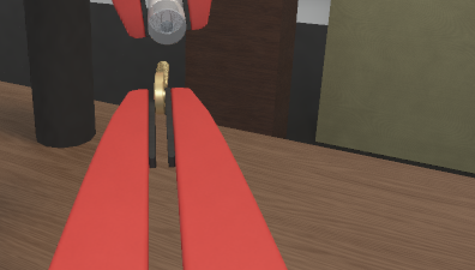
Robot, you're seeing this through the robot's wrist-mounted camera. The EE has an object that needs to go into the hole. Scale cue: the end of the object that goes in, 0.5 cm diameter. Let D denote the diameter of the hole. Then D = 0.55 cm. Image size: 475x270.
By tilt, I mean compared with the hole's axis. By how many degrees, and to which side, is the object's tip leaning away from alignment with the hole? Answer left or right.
4 degrees, right
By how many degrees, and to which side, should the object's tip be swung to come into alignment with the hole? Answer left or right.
4 degrees, left
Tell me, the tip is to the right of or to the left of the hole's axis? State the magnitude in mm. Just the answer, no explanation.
left, 2.6 mm
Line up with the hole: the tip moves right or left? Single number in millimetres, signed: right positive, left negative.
2.6
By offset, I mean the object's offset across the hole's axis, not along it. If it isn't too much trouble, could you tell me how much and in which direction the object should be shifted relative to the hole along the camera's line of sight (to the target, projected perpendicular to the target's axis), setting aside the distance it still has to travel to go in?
7.3 mm toward the camera
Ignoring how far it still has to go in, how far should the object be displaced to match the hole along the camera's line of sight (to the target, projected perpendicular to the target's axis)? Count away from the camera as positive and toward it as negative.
-7.3 mm
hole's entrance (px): (167, 27)
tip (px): (163, 66)
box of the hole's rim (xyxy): [160, 21, 173, 33]
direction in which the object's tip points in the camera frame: [0.06, -0.47, 0.88]
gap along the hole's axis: 23.6 mm
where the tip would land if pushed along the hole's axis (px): (162, 42)
